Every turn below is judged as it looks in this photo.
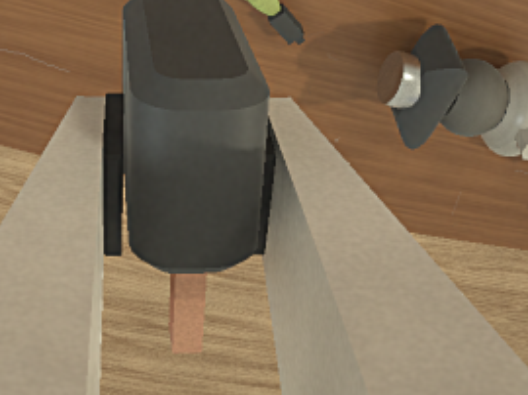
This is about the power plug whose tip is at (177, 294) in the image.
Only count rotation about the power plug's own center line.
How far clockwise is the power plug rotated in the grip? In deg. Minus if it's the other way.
-2
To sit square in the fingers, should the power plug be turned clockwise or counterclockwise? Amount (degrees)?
2° clockwise
